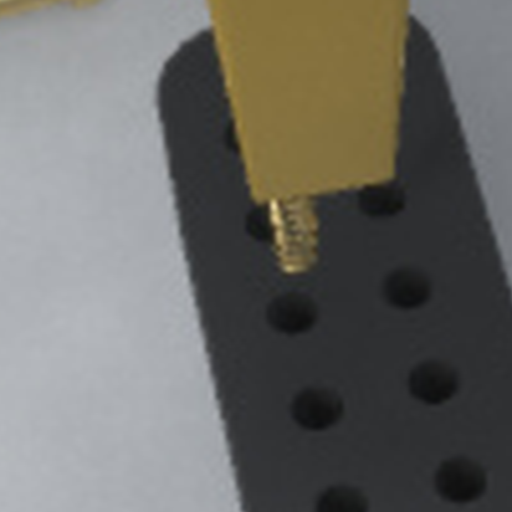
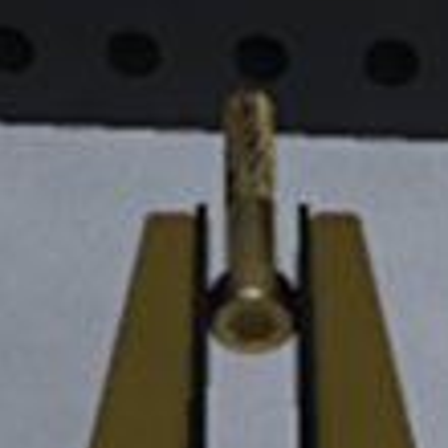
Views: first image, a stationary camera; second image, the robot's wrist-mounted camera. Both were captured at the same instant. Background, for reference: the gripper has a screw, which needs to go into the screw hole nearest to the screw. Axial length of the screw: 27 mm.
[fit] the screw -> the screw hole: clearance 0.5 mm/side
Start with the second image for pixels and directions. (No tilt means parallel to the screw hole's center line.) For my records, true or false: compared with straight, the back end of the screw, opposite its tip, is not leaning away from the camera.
True
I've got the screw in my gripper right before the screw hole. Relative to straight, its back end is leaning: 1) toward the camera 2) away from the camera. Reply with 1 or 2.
1
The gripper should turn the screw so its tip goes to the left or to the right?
So the tip goes to the right.
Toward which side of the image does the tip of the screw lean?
Left
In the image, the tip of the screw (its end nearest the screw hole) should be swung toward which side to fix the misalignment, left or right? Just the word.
right
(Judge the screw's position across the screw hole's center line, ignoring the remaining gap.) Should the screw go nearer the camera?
No
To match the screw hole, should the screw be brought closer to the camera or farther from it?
Farther
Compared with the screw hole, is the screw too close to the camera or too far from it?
Too close
